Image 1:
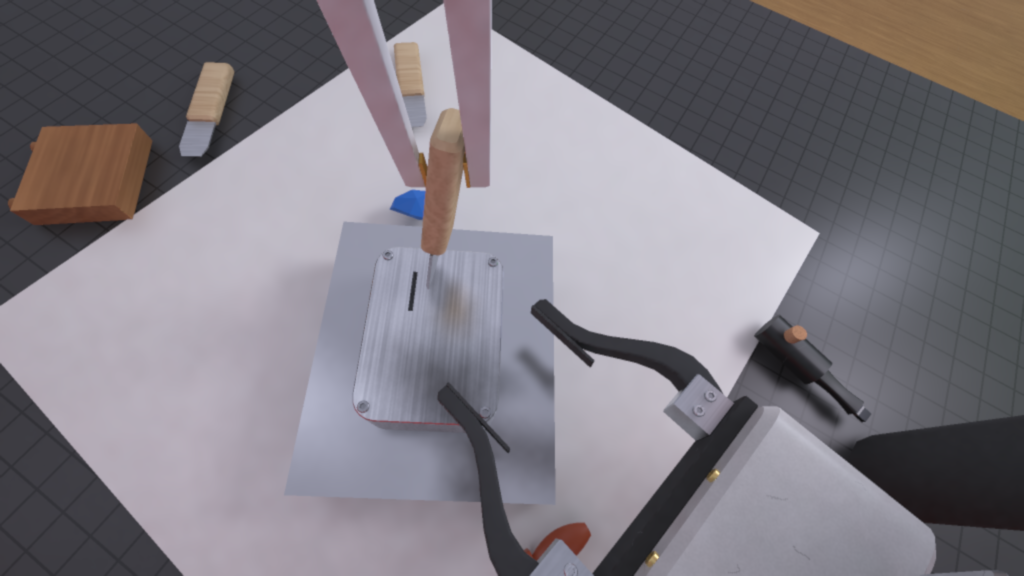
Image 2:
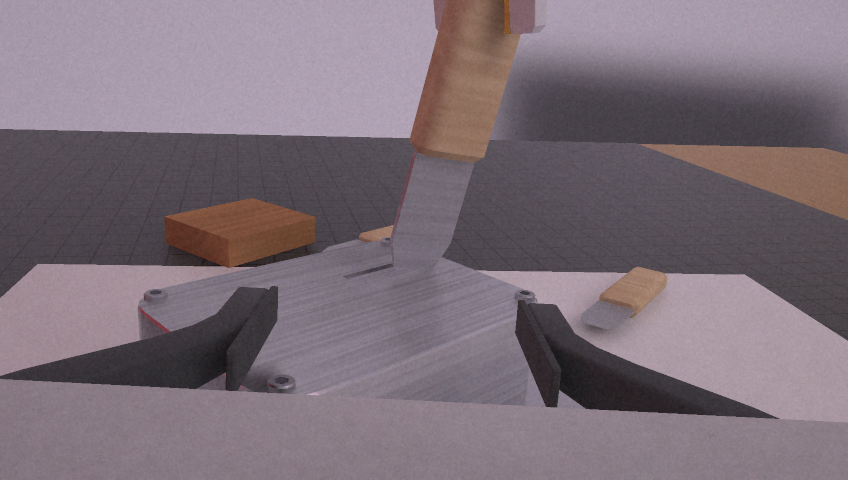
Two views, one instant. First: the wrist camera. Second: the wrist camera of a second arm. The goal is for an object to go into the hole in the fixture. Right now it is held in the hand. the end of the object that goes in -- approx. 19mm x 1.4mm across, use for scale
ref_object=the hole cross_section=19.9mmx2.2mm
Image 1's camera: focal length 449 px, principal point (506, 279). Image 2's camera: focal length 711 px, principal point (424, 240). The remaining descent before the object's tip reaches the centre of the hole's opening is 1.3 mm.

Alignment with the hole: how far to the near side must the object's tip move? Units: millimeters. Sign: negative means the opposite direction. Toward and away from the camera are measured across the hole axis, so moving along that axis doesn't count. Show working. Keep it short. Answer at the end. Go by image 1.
Image 1: tip at (431, 278), hole at (412, 290)
Image 2: tip at (413, 269), hole at (374, 269)
Let g be the gap along the axis, d the offset away from image 1's camera, and s the offset to the right in image 1
s ≈ 9.7 mm
In image 1 it looks 3.2 mm out along the axis: 0.41 g + 0.91 d - 0.05 s = 3.2
In image 2 it looks 0.5 mm out along the axis: 0.94 g + 0.3 d - 0.18 s = 0.5
Solving: g = 1.3 mm, d = 3.5 mm
Final answer: 3.5
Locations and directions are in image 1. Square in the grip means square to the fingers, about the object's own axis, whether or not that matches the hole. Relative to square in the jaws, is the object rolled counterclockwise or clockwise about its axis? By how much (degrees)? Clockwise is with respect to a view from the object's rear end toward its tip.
9° clockwise
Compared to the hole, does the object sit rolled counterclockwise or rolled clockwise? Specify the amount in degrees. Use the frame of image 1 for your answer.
9° clockwise
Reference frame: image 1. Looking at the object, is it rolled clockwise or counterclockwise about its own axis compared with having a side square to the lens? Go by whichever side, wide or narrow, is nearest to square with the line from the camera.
Clockwise
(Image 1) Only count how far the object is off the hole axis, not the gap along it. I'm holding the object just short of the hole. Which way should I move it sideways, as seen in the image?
Left.
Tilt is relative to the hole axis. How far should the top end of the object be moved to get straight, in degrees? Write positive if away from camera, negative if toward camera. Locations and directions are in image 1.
-6°
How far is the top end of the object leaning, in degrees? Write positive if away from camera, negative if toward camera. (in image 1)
+6°
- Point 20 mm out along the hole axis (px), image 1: (407, 272)
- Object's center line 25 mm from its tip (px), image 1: (435, 246)
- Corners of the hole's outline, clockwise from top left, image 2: (342, 276), (399, 261), (404, 263), (347, 278)
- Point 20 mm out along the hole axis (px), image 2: (377, 196)
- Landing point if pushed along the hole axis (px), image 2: (412, 273)
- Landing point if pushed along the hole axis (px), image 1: (431, 279)
